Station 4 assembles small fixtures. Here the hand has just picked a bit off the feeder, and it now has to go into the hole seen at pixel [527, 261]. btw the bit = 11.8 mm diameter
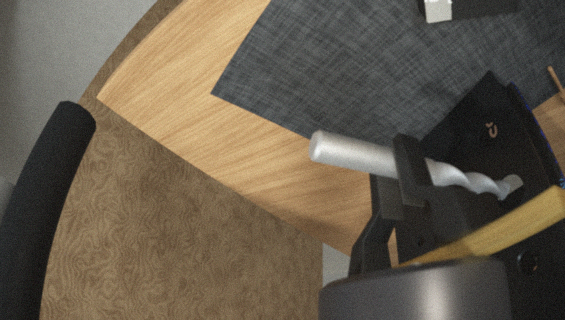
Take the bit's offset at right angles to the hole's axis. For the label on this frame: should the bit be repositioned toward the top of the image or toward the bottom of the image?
Bottom
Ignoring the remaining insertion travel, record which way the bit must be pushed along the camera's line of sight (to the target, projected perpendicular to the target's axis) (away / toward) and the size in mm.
Toward, 22 mm
